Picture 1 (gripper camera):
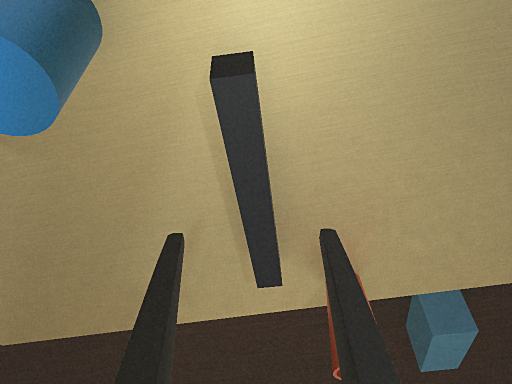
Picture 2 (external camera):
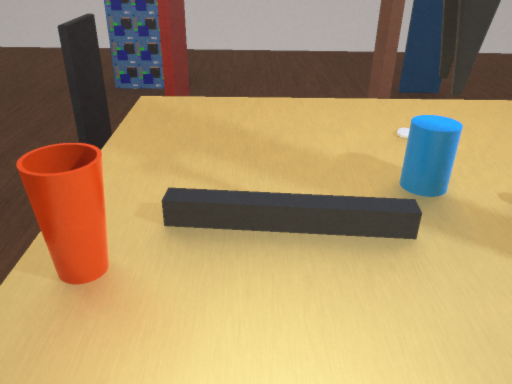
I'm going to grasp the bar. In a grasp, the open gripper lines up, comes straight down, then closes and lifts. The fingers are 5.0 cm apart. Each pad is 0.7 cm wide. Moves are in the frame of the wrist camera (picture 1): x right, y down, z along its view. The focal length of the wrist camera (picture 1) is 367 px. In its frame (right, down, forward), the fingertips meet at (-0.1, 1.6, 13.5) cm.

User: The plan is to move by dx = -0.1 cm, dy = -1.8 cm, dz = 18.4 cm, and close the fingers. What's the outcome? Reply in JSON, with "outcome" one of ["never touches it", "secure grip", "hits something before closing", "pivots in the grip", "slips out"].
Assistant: {"outcome": "secure grip"}

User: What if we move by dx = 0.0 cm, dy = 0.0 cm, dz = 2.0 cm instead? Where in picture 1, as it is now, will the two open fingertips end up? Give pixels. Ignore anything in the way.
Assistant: (193, 231) and (311, 228)

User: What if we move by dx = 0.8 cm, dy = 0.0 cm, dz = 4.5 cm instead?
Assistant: (217, 226) and (319, 223)
